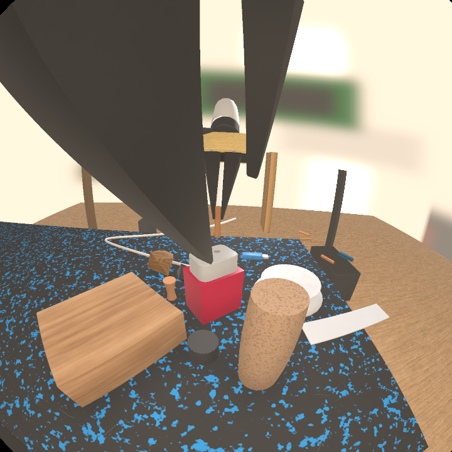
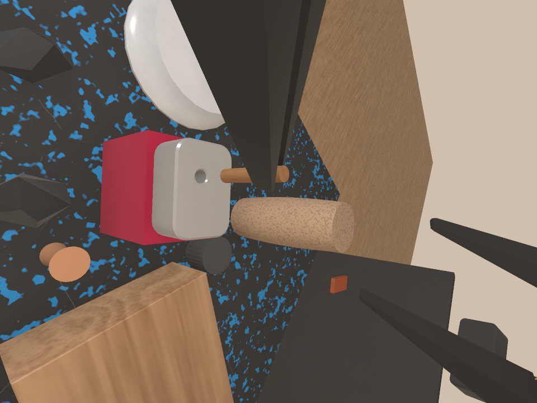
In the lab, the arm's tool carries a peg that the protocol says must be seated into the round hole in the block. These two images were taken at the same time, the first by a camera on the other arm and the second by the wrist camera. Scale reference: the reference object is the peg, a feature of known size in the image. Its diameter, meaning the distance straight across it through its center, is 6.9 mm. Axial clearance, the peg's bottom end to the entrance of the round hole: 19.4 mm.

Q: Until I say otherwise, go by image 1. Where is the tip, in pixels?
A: (217, 236)

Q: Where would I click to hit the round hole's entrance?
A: (216, 251)

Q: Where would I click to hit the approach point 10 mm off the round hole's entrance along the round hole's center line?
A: (217, 243)

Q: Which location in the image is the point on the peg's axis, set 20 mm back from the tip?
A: (217, 220)

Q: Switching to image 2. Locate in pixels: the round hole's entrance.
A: (201, 176)

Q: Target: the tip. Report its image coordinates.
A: (225, 175)

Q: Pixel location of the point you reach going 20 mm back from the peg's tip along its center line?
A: (255, 174)

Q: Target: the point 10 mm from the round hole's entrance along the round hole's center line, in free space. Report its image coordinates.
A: (213, 176)

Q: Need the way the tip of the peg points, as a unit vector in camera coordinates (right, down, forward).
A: [-0.76, -0.04, 0.65]

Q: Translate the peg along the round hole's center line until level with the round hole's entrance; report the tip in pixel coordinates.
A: (201, 176)

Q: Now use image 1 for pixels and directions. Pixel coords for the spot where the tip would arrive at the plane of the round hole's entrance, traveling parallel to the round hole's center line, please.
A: (217, 251)
